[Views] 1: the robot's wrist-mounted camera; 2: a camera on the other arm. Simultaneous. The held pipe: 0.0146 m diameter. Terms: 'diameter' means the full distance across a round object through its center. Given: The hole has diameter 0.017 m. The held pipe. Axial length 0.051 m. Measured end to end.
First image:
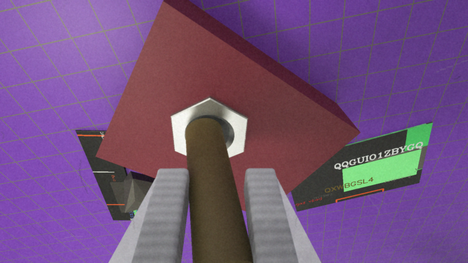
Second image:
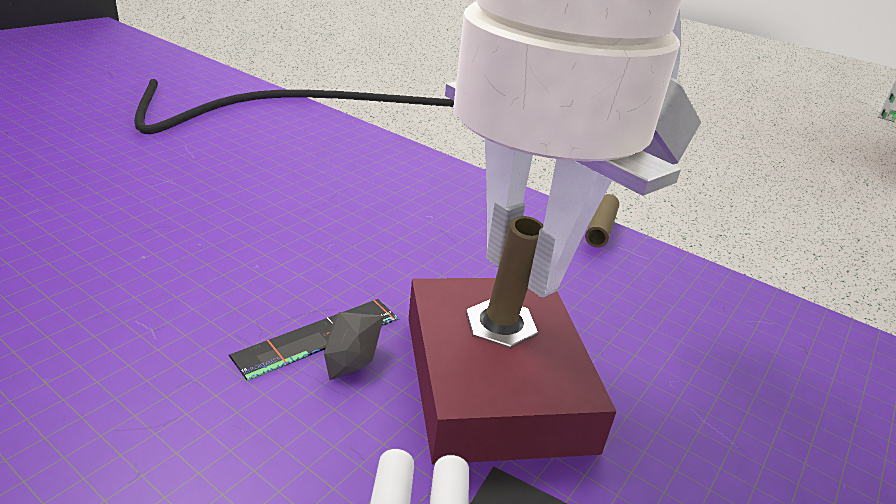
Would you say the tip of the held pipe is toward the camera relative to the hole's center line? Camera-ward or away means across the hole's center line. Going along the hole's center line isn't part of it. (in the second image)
no

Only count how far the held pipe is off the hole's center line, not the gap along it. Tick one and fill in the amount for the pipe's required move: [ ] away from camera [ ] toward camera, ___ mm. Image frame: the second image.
Toward camera, 3.3 mm

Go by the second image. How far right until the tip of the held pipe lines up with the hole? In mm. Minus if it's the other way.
0.0

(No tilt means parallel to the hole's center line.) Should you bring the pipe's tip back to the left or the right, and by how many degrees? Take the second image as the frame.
The right, 4°

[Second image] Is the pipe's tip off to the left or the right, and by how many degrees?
The left, 4°

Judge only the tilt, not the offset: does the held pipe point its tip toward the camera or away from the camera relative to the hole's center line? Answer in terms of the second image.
away

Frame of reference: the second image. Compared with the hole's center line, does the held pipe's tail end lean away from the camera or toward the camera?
toward

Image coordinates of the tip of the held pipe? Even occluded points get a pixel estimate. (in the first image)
(204,132)

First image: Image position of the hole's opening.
(209,135)

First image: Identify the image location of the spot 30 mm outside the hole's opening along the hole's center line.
(206,196)

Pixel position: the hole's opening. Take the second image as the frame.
(501,320)

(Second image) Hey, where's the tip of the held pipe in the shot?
(502,313)

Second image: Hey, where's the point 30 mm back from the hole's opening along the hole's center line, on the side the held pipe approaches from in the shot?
(512,265)

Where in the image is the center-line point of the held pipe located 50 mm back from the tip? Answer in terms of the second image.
(527,229)

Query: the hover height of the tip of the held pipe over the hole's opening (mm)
1.3 mm

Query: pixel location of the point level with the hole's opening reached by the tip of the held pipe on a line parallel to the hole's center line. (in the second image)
(502,315)

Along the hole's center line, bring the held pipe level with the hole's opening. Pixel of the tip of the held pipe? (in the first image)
(204,130)

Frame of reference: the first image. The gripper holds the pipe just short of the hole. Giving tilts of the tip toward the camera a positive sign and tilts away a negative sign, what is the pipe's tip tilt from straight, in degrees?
+3°

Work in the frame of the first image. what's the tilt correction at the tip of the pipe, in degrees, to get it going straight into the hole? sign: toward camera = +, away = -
-3°

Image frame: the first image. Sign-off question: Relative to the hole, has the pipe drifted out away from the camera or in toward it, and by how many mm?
In toward the camera, 2.4 mm

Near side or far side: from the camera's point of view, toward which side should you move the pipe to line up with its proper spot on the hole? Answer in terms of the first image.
Far side
